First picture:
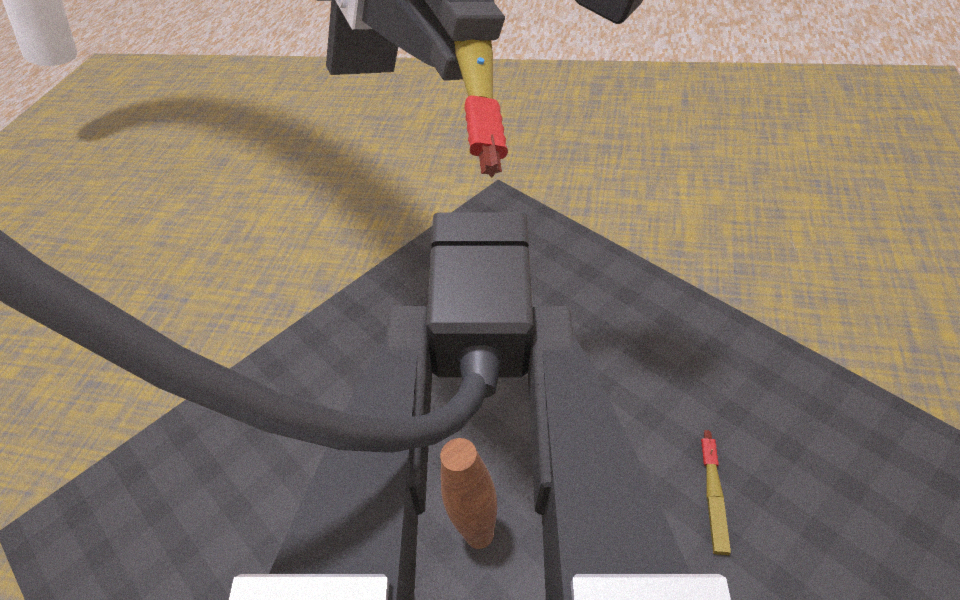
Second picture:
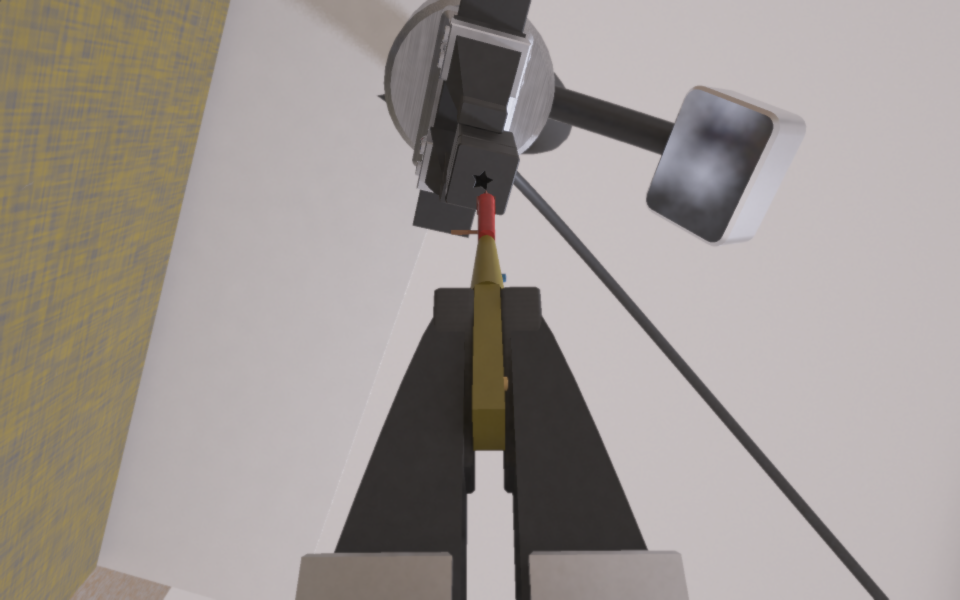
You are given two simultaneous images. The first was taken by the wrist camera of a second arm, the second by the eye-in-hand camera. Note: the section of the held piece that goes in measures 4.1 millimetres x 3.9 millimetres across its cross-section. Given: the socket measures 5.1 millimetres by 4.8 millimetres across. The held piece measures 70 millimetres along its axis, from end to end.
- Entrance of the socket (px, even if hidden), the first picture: (480, 241)
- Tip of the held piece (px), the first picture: (491, 170)
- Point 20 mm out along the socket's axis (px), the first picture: (480, 165)
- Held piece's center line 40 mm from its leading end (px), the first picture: (474, 54)
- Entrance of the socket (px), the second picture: (482, 180)
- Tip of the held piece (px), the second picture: (485, 198)
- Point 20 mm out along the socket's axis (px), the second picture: (484, 210)
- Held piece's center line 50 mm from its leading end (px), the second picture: (487, 338)
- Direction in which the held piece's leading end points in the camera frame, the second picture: [0.00, -0.57, 0.82]
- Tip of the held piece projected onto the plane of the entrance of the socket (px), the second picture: (483, 171)
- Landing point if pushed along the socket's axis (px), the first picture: (492, 242)
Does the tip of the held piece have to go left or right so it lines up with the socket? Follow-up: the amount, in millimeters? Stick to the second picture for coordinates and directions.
Left, 0.6 mm
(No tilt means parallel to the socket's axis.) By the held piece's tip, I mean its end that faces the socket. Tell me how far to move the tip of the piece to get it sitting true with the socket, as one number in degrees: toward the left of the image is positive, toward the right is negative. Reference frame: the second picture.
2°
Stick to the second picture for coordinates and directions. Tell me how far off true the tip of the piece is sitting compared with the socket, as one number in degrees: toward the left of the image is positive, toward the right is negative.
-2°
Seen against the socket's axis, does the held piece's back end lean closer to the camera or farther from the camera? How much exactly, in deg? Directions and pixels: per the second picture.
Farther, 5 deg
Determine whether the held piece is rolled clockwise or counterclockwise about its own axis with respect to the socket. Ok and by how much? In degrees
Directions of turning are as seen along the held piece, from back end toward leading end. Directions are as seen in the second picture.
Counterclockwise, 15 deg
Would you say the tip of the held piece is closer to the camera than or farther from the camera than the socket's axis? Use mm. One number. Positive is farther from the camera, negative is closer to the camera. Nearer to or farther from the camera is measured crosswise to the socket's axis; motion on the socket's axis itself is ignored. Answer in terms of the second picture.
-2.2
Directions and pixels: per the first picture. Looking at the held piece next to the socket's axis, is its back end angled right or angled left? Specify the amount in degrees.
Left, 5 deg
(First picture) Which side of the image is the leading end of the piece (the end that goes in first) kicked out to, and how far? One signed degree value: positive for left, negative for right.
-5°
